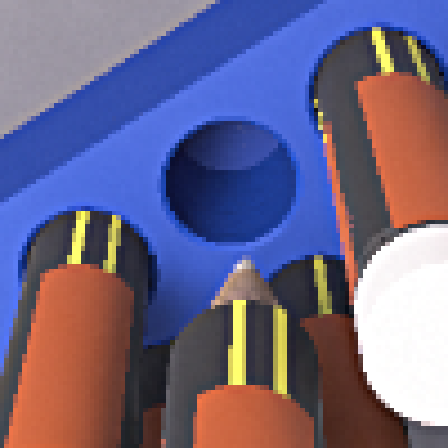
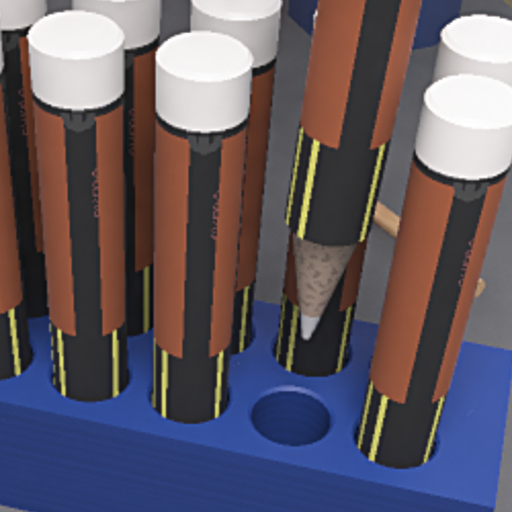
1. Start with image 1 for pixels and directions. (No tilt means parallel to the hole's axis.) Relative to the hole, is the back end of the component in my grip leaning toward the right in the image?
No
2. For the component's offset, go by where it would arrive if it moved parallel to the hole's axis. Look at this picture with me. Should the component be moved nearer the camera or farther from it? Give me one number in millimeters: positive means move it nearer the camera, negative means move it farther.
+4 mm
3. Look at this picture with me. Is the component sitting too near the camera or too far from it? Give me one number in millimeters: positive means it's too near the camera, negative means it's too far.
-4 mm
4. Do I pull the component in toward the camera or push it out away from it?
Pull it in toward the camera, 4 mm.
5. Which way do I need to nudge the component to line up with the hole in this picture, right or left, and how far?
Left, 2 mm
